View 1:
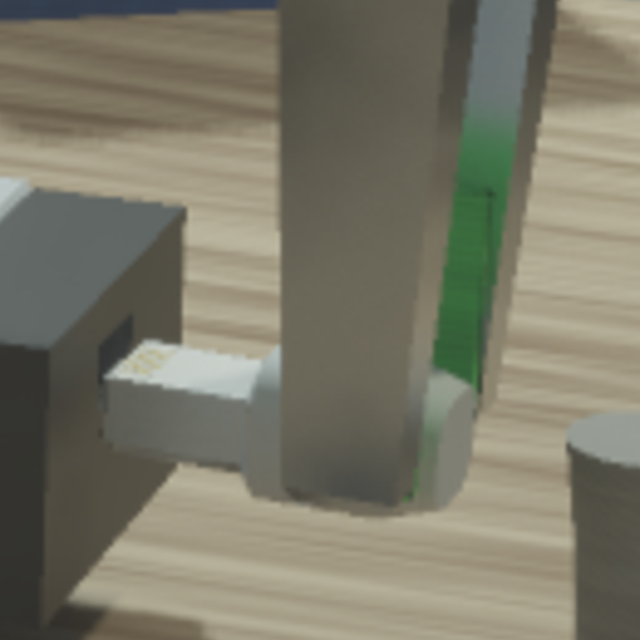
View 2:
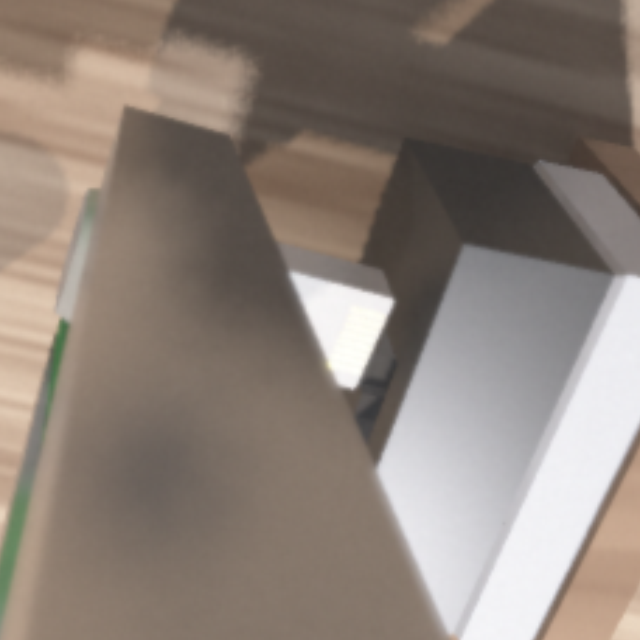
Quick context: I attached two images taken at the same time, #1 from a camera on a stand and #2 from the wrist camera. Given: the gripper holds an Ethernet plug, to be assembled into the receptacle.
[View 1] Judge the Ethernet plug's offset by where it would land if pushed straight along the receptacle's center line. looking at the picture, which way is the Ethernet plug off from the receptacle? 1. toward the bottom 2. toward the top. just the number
1
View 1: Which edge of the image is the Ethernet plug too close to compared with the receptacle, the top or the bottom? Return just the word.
bottom
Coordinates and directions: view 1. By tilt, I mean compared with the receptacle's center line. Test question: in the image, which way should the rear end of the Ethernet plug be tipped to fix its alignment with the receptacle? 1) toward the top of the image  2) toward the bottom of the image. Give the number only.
1
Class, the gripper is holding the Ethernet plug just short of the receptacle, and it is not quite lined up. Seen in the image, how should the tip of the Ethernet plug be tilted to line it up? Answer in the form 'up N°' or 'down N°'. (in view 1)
down 2°
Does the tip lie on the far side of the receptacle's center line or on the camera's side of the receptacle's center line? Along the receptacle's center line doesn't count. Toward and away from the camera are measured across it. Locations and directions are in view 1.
Camera's side
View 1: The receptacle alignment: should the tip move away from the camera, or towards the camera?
Away
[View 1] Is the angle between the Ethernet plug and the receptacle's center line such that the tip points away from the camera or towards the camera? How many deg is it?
3 degrees away
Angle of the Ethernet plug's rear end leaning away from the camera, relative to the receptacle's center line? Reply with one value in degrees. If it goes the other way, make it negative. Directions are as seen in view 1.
-3
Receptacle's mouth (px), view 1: (115, 362)
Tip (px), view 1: (122, 390)
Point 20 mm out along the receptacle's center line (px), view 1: (312, 387)
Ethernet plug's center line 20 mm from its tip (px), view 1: (318, 424)
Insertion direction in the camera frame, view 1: [-0.97, -0.14, 0.18]
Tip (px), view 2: (370, 329)
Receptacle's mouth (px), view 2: (374, 391)
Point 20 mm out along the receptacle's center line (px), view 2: (202, 359)
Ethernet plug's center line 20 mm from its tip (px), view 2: (196, 283)
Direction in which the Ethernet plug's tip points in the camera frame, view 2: [0.95, 0.26, 0.15]
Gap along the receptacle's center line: 2.9 mm
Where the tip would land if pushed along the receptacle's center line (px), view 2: (395, 334)
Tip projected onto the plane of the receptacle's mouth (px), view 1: (93, 386)
